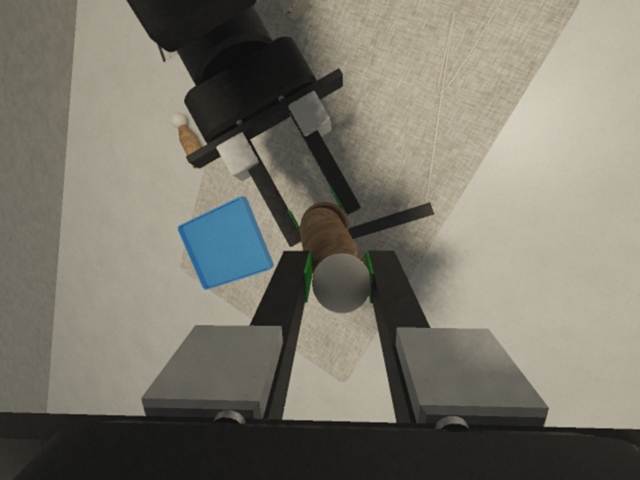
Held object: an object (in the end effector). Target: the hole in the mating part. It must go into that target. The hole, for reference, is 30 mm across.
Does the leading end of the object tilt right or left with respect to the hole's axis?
left

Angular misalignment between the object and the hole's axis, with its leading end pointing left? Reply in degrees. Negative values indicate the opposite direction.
+7

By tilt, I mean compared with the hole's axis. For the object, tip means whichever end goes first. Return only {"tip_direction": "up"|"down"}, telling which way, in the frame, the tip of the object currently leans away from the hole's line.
{"tip_direction": "up"}

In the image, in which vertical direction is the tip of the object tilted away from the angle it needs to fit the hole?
Up
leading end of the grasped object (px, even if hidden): [320, 228]
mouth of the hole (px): [324, 226]
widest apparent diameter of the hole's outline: 43 px
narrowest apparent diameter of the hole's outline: 43 px
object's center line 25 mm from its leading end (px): [326, 242]
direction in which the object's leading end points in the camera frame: [-0.12, -0.32, 0.94]
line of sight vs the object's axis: 18°

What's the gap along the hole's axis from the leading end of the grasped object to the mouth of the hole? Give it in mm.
Unclear when looking along the axis: roughly 21 to 44 mm. A look from the side would help.
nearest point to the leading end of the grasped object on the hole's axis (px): [324, 227]
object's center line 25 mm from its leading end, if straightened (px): [320, 229]
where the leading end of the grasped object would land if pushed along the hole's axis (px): [321, 226]
